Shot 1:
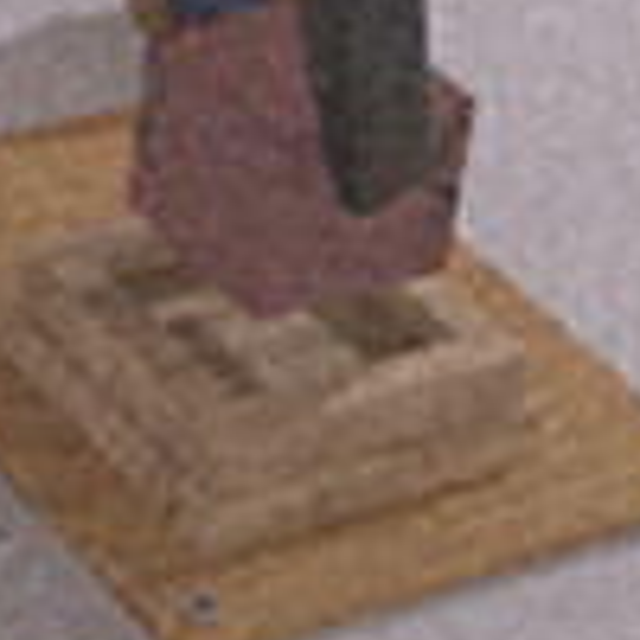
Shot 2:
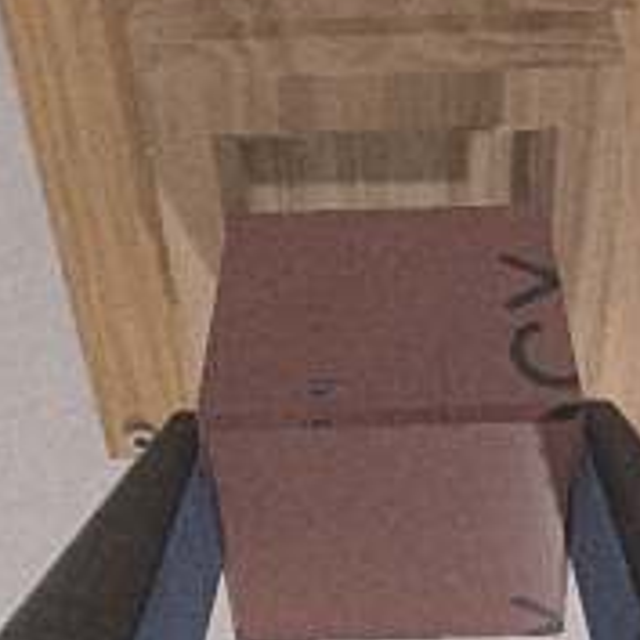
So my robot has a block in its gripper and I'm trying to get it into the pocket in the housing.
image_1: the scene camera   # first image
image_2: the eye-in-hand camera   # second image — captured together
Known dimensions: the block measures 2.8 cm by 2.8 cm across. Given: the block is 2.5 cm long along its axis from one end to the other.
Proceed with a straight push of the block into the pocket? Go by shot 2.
Yes. It's lined up and straight, so slide it straight in.
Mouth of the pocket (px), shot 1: (274, 298)
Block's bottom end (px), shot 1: (284, 242)
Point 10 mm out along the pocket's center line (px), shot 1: (285, 228)
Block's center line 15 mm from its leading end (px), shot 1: (300, 135)
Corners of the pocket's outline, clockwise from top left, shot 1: (111, 262), (304, 213), (439, 333), (242, 388)
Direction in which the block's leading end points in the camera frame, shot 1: [-0.10, 0.86, 0.50]
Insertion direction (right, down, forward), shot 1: [-0.10, 0.86, 0.50]
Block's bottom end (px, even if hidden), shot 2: (391, 318)
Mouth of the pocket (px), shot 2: (390, 262)
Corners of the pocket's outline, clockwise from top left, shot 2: (234, 151), (537, 142), (526, 359), (262, 367)
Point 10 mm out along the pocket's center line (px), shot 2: (391, 331)
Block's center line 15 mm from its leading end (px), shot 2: (393, 440)
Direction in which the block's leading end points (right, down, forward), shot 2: [-0.01, -0.56, 0.83]
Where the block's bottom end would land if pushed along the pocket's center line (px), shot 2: (390, 264)
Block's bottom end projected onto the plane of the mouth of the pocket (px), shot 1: (275, 297)
